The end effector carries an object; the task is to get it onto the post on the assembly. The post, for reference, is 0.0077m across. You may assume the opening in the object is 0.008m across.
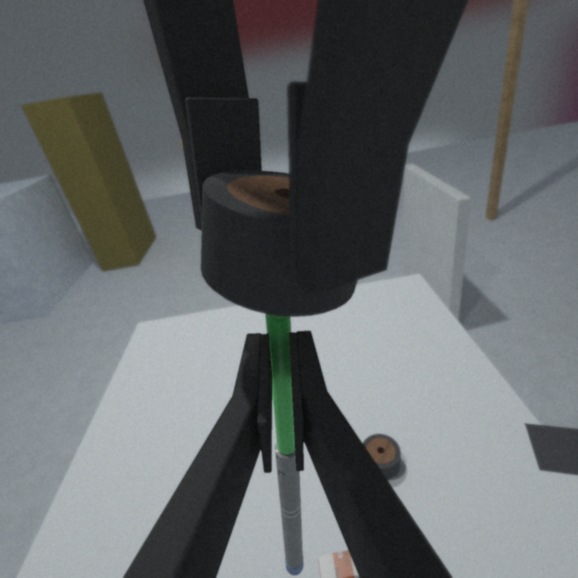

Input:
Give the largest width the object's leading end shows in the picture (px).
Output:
155 px

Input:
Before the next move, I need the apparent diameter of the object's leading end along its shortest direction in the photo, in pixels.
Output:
75 px

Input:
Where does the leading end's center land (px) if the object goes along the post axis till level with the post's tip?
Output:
(282, 323)

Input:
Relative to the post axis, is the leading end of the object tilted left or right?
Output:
Left

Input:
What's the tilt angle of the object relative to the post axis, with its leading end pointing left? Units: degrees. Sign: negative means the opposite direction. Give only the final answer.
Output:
+11

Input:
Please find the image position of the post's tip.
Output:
(277, 312)

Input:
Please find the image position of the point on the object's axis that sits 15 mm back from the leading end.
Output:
(287, 219)

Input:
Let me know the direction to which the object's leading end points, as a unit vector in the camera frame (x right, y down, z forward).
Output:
[-0.15, 0.85, 0.51]

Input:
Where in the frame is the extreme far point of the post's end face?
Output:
(277, 306)

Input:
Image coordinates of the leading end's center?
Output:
(279, 273)

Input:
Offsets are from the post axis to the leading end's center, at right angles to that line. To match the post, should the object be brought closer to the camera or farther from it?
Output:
Farther

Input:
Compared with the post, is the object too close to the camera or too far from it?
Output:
Too close

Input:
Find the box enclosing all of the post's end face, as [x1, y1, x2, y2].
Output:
[267, 306, 287, 318]

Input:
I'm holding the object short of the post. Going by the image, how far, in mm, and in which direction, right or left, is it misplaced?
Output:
1.0 mm, right
